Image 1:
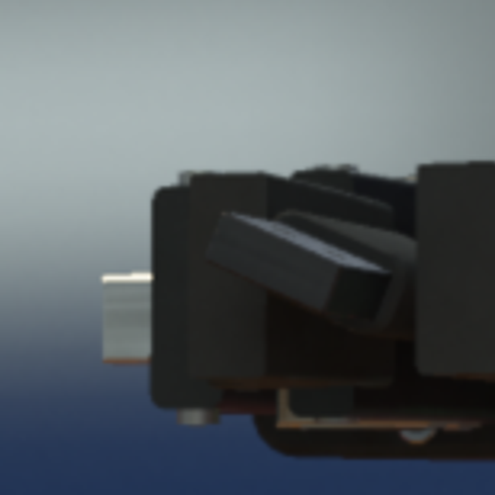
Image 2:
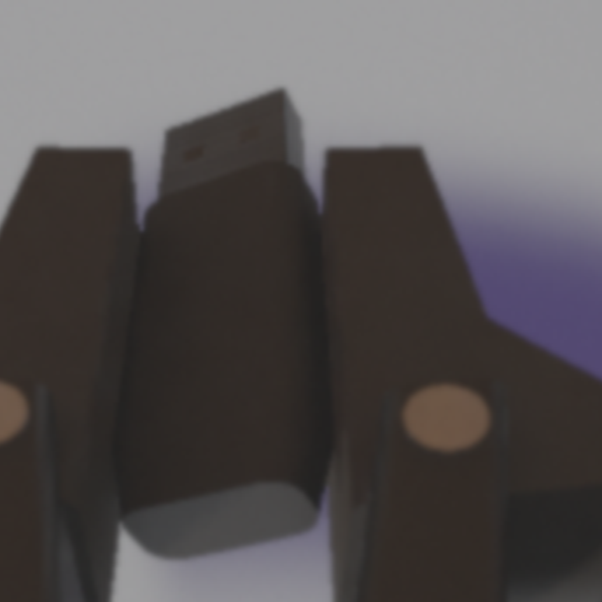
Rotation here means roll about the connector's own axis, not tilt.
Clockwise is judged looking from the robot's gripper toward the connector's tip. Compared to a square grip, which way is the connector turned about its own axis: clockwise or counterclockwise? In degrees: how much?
24° counterclockwise
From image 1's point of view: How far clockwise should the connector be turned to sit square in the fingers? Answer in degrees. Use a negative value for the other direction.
-24
